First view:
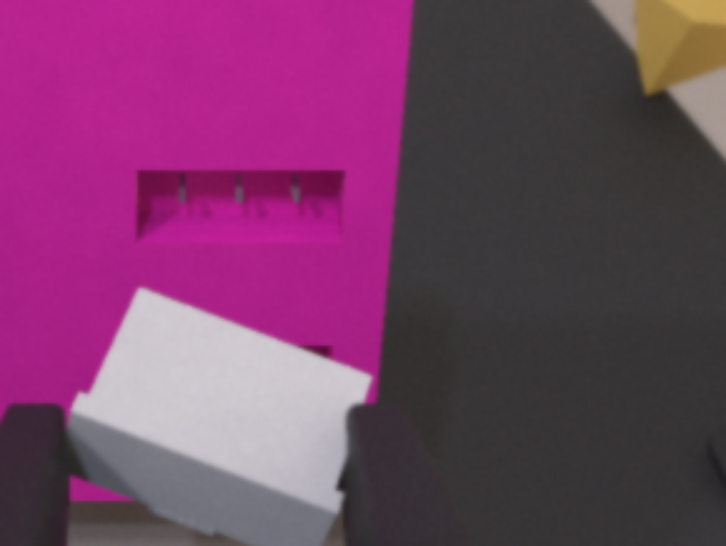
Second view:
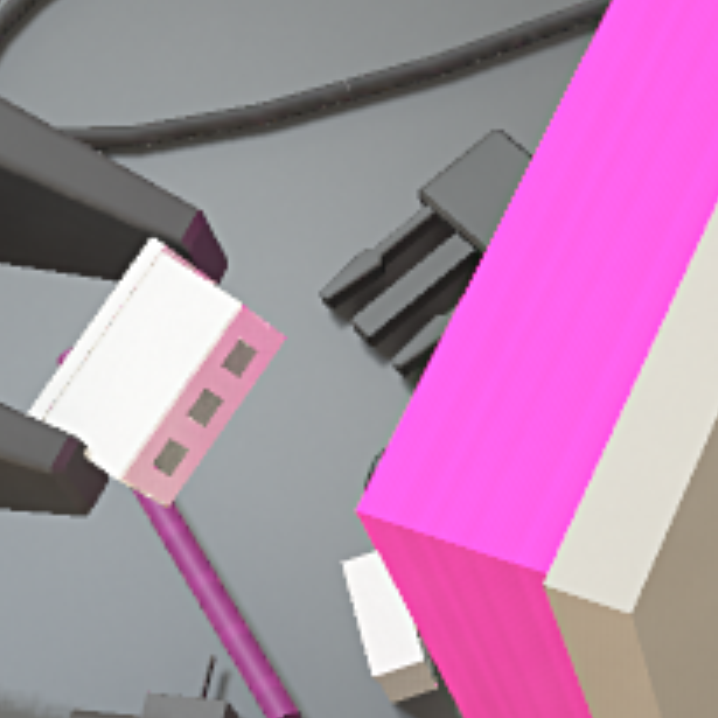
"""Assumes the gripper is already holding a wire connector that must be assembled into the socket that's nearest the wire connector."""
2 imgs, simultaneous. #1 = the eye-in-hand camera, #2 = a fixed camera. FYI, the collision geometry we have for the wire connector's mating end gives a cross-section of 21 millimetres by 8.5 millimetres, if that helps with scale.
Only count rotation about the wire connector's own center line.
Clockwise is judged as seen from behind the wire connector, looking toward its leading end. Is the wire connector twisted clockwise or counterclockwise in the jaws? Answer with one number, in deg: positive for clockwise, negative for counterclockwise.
12

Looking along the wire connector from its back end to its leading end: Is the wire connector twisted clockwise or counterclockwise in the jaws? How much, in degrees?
12° clockwise

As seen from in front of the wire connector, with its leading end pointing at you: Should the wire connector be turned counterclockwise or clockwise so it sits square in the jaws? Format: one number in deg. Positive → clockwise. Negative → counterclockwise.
12

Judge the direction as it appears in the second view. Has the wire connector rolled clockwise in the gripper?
no
